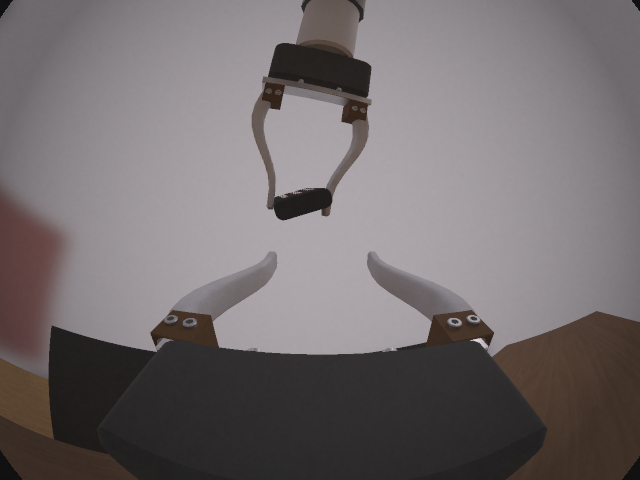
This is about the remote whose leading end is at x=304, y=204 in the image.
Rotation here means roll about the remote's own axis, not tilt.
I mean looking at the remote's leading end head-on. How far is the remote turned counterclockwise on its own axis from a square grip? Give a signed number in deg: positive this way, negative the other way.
+24
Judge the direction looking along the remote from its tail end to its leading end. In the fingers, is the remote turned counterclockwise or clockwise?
Clockwise
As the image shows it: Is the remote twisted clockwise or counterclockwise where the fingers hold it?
Counterclockwise
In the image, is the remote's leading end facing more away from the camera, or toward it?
Toward
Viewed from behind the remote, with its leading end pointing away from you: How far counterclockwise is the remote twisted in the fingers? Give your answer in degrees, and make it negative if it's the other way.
-24
